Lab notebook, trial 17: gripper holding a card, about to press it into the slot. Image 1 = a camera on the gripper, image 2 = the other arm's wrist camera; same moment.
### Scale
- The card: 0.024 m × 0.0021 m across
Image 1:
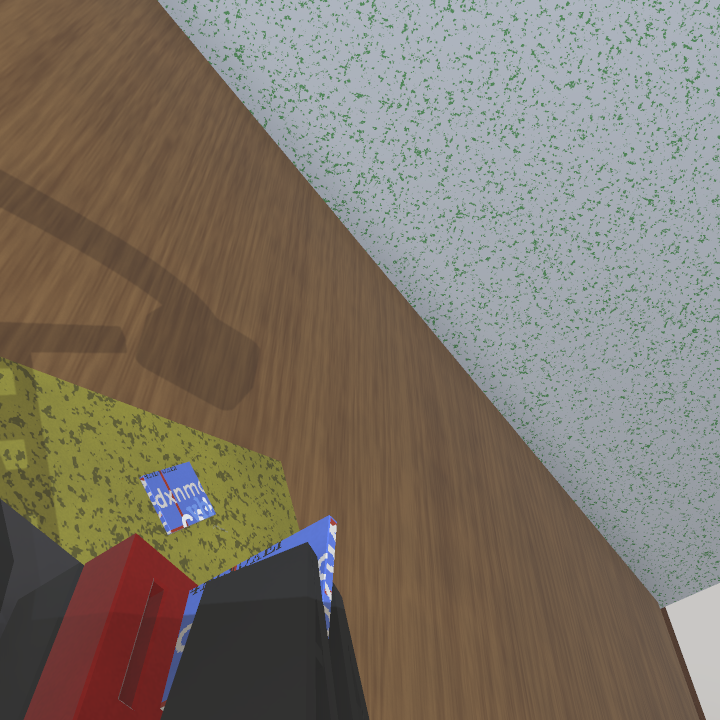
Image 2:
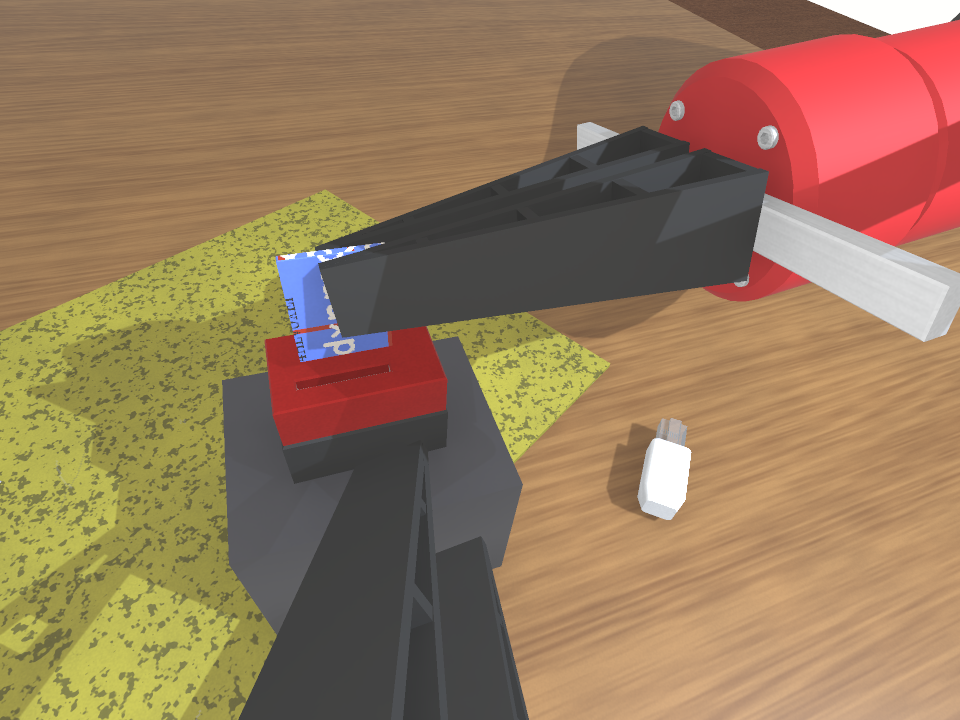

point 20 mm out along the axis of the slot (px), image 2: (334, 320)
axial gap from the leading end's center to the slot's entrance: 5 mm
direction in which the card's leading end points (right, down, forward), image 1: [-0.80, 0.49, 0.34]
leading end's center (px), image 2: (346, 351)

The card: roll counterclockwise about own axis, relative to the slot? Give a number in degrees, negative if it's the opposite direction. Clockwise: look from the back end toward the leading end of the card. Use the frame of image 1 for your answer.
0

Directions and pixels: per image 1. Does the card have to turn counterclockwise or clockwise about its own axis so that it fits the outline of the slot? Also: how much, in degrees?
0°
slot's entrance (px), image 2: (343, 375)
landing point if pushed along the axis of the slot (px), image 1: (157, 660)
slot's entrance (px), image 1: (145, 639)
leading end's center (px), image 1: (179, 649)
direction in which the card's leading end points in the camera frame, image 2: [-0.08, 0.67, 0.74]
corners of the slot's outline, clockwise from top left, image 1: (155, 579), (166, 588), (133, 706), (121, 697)
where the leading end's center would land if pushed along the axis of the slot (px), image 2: (348, 364)
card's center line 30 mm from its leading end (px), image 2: (333, 258)

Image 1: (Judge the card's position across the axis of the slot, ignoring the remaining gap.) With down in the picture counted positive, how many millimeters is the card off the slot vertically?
4 mm
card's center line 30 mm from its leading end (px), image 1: (319, 577)
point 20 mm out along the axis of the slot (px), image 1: (233, 591)

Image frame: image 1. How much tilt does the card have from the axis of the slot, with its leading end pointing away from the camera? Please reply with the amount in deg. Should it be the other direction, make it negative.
0
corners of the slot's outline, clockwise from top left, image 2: (295, 380), (388, 362), (390, 370), (296, 388)

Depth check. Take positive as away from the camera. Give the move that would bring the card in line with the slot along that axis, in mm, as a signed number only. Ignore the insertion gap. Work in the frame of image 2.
-4

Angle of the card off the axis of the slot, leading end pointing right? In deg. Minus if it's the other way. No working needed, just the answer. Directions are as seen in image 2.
0
